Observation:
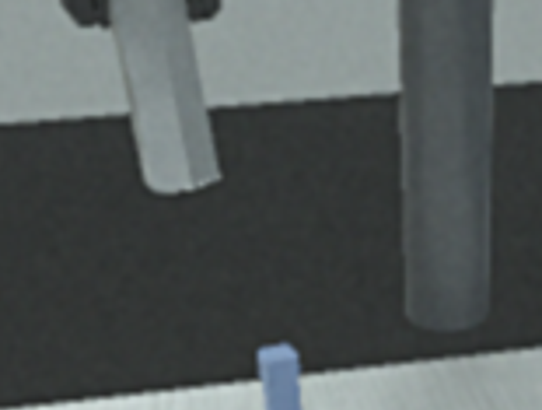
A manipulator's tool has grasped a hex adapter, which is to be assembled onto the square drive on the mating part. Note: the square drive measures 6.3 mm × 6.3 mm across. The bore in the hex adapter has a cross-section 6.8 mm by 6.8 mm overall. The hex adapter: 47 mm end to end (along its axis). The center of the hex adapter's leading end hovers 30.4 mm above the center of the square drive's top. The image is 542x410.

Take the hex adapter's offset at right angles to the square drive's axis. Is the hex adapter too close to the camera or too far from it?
Too far

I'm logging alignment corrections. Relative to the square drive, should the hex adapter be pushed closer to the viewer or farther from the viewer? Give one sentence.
It should be pushed closer to the viewer.

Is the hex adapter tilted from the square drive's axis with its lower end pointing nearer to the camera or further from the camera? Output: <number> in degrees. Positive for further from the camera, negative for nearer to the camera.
-2

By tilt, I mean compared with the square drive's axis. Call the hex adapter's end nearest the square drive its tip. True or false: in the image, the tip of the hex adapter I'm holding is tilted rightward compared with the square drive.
True

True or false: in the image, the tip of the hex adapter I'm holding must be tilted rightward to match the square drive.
False
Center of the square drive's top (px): (277, 353)
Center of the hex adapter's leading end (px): (182, 181)
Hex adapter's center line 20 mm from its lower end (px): (159, 69)
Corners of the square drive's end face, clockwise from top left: (257, 350), (287, 344), (297, 356), (267, 362)
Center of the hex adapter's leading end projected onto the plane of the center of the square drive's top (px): (203, 328)
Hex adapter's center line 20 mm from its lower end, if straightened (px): (167, 69)
